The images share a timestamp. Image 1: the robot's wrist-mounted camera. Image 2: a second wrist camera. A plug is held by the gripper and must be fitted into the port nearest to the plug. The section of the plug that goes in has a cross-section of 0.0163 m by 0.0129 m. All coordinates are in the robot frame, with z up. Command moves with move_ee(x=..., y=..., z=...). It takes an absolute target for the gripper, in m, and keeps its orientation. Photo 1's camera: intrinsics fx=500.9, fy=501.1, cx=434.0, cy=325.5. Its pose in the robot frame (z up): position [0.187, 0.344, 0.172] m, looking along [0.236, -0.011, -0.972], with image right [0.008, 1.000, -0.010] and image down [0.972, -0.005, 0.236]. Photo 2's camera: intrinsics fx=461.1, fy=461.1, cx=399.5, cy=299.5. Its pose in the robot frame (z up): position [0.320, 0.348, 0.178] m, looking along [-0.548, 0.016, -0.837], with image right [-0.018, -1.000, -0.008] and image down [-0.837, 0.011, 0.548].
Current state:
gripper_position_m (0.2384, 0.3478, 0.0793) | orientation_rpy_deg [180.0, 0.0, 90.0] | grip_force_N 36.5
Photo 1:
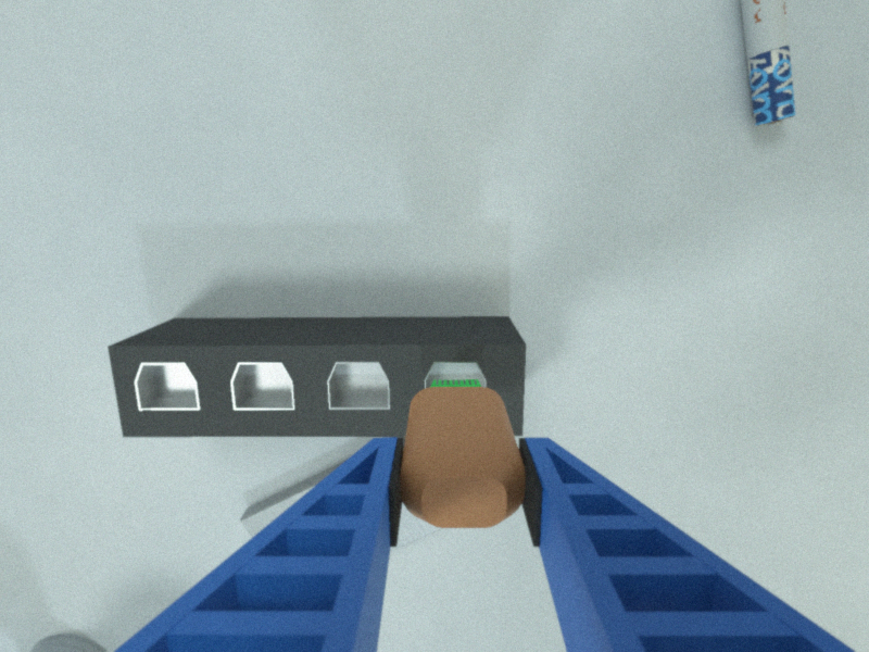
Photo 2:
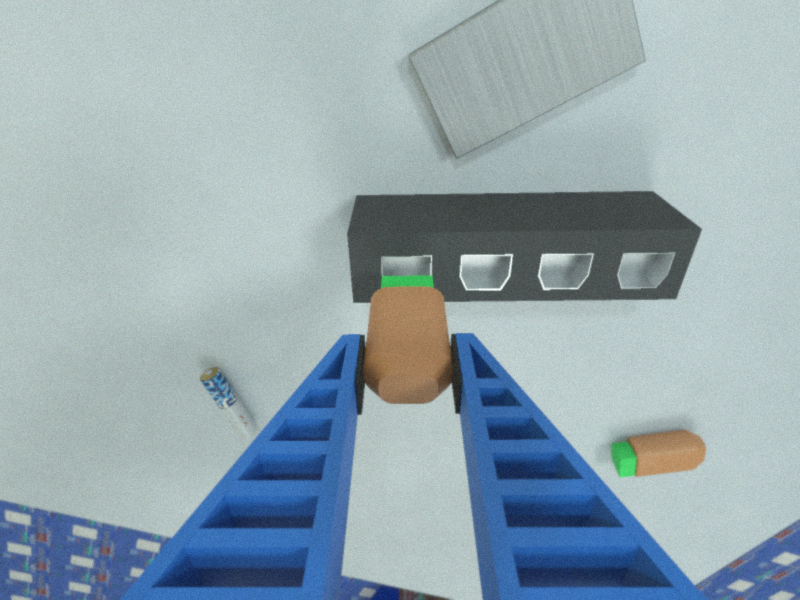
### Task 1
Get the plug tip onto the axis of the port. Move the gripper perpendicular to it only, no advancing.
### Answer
move_ee(x=0.2383, y=0.3480, z=0.0793)
